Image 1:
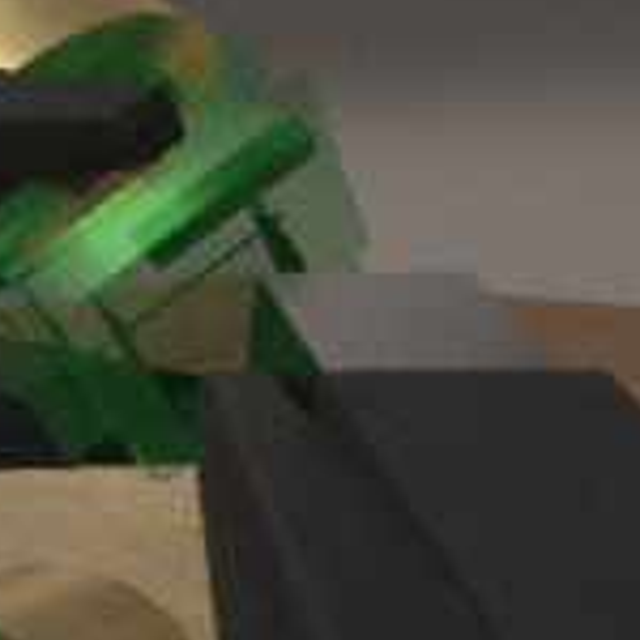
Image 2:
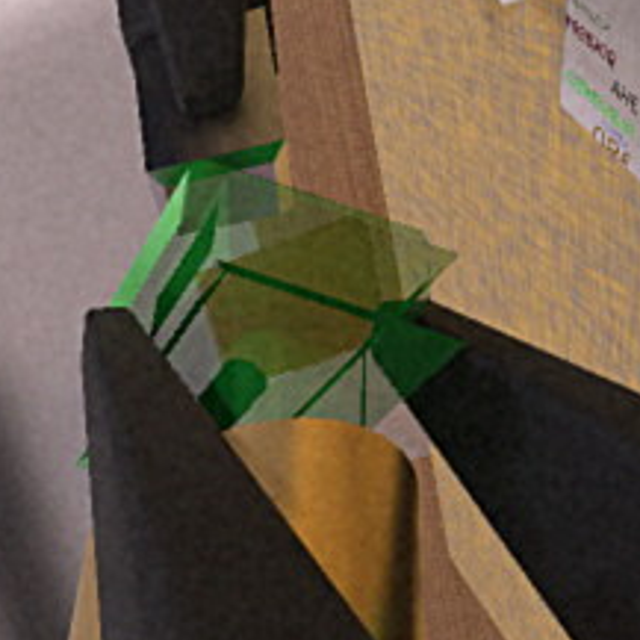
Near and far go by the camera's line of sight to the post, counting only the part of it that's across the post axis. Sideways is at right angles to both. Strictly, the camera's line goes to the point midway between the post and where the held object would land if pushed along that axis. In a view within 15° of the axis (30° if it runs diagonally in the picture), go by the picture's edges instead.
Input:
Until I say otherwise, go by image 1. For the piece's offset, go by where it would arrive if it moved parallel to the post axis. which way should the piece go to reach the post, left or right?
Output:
right
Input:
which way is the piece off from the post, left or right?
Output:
left
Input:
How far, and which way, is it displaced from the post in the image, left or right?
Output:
6.5 mm left
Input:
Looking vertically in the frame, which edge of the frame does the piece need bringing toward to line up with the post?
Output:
The top edge
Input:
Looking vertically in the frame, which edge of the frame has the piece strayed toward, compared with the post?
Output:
The bottom edge
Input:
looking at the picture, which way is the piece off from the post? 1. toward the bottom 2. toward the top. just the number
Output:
1
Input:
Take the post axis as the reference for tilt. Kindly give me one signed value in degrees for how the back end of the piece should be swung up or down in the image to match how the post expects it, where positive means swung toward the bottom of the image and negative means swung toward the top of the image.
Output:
+8°
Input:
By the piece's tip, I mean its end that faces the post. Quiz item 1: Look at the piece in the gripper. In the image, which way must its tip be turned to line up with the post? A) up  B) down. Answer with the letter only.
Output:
A
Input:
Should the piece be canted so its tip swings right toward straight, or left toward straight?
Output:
Left
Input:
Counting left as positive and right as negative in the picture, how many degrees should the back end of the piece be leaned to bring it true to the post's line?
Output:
-21°
